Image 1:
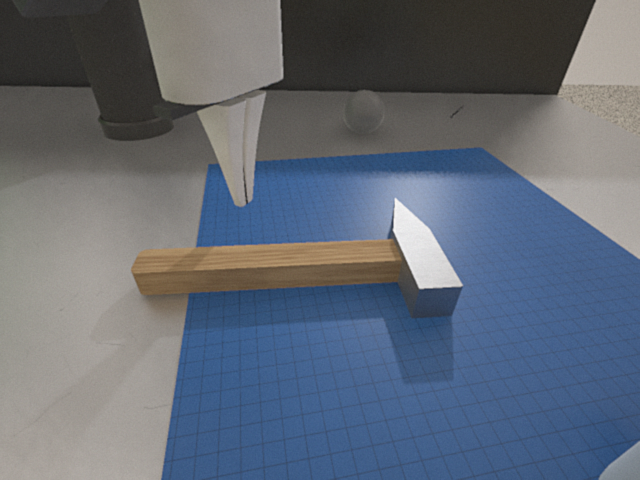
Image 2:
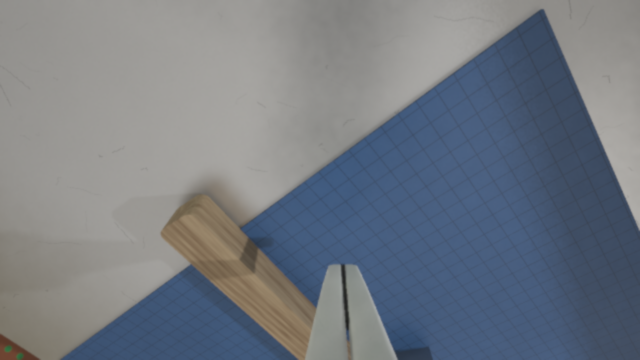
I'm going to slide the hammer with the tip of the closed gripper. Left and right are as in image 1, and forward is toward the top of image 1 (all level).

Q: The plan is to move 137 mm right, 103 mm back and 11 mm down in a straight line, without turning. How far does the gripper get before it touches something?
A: About 104 mm
